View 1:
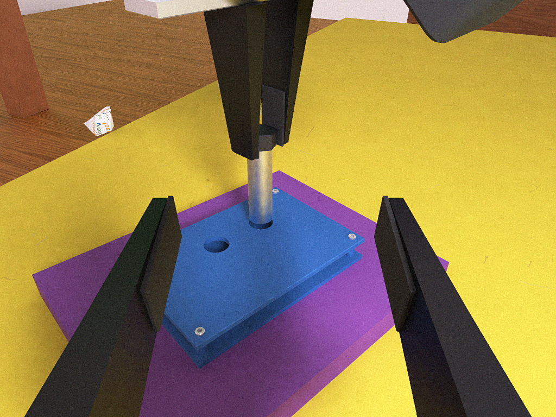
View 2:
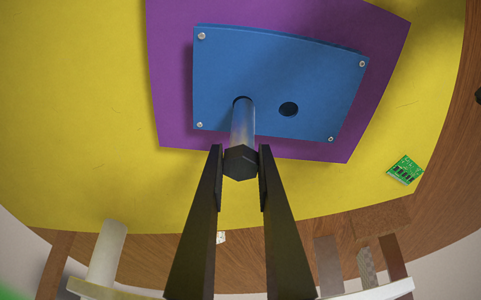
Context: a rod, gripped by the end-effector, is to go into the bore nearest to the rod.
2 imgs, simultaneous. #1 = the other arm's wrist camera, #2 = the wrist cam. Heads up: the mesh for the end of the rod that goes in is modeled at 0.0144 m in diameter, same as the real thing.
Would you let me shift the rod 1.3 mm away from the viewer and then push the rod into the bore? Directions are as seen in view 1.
No. Tilt the rod's tail end 2.9° toward the viewer, pivoting on its leading end. Then make that move, and guide it straight in.

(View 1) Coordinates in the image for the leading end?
(260, 217)

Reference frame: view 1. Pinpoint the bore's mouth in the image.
(260, 222)

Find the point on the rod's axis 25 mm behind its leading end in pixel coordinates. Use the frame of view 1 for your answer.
(260, 181)

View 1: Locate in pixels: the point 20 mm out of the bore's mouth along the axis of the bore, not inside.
(260, 194)

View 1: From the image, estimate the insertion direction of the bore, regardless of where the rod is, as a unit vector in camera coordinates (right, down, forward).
[-0.01, 0.83, 0.55]

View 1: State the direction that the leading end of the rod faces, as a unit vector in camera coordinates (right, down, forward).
[-0.01, 0.86, 0.51]

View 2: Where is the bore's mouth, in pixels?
(242, 104)

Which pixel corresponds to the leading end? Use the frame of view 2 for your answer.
(244, 107)

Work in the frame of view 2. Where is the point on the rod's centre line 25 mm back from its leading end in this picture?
(242, 130)

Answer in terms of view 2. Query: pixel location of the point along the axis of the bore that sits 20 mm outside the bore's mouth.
(242, 120)

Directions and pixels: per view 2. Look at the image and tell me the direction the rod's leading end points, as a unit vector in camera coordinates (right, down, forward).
[0.05, -0.71, 0.70]

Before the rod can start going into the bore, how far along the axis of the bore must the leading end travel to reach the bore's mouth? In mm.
4.3 mm

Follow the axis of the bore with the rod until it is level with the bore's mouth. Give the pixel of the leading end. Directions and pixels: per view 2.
(244, 103)

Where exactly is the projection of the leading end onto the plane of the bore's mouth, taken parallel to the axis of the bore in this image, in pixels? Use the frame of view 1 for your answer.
(260, 223)
